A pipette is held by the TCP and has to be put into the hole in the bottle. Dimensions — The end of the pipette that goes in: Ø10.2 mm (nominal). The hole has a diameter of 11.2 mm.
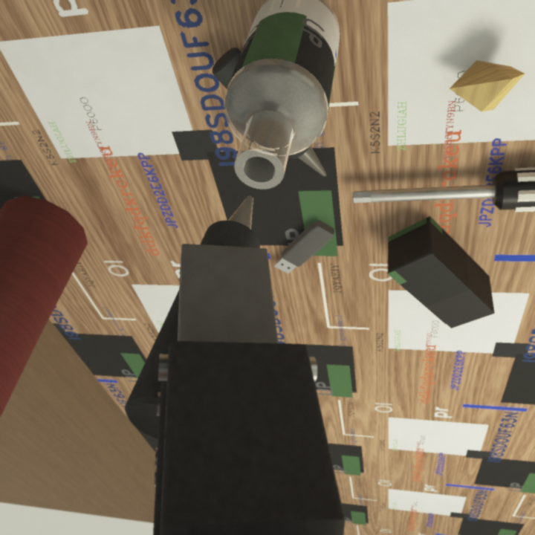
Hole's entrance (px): (259, 169)
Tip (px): (250, 198)
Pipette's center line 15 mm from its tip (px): (238, 226)
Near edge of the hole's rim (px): (262, 157)
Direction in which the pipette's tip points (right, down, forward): [0.21, -0.67, 0.72]
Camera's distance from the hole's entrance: 18.4 cm
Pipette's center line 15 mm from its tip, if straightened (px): (241, 230)
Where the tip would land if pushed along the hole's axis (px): (257, 171)
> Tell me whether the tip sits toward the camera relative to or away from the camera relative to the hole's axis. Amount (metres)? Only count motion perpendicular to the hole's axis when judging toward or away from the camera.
Away, 0.0010 m
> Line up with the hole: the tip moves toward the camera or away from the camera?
Toward
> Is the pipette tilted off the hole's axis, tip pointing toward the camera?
No
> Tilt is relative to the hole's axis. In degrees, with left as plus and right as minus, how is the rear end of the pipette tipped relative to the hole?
+4°
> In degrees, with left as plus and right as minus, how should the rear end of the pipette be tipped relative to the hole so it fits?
-4°
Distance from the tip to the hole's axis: 0.0010 m
